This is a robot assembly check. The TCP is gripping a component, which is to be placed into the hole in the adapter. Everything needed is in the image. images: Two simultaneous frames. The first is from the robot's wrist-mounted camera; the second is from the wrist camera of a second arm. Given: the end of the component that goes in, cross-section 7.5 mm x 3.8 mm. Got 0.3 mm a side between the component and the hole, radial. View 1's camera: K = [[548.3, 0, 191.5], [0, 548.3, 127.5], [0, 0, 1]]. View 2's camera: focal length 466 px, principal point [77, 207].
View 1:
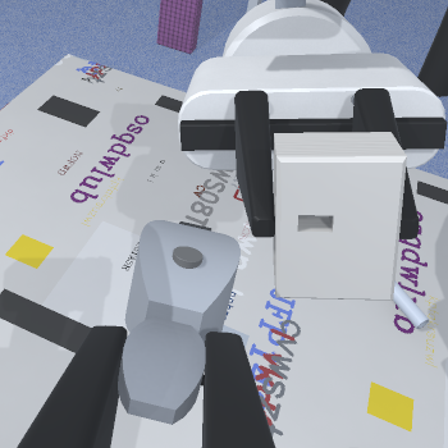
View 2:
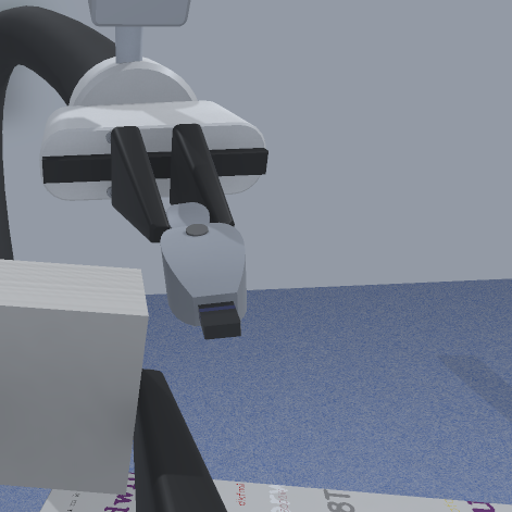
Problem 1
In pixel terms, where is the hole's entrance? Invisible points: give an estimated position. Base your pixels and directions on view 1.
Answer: [315, 223]
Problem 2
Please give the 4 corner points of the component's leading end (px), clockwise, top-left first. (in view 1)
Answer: [180, 220], [211, 227], [208, 242], [177, 235]
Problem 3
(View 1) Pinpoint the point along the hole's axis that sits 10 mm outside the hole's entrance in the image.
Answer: [320, 247]
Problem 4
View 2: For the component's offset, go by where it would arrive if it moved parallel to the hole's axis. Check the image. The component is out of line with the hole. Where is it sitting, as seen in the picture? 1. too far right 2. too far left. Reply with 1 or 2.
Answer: 1
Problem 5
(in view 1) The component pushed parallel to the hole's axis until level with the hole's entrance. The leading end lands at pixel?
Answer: [196, 221]
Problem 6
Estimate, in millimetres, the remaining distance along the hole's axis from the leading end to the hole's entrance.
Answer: 4.8 mm
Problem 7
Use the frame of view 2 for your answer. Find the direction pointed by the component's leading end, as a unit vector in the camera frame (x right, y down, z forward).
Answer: [-0.06, 0.46, -0.89]
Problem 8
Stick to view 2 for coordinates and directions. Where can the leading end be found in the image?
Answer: [222, 331]
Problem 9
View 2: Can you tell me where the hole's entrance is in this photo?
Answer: [86, 337]
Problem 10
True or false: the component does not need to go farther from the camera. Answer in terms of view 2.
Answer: True
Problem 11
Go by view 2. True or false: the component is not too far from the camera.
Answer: False
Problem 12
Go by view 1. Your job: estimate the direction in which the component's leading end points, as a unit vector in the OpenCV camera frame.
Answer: [0.11, -0.25, 0.96]
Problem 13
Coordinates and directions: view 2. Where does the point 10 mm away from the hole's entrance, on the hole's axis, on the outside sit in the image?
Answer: [87, 309]
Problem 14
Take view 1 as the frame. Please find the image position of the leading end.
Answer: [194, 231]
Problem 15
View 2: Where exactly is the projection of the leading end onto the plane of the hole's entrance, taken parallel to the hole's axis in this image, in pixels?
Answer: [228, 346]
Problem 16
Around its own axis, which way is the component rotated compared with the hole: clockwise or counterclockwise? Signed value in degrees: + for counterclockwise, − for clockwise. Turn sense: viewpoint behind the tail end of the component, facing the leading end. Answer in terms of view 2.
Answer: -13
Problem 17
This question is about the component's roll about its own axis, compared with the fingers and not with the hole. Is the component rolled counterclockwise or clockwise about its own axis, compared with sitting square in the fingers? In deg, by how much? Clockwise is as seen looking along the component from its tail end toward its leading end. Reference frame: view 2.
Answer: clockwise, 9°
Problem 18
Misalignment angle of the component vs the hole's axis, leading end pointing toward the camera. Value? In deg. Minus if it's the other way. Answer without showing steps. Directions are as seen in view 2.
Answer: -6
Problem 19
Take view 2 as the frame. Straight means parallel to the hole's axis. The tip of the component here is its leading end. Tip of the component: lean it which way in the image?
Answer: Right
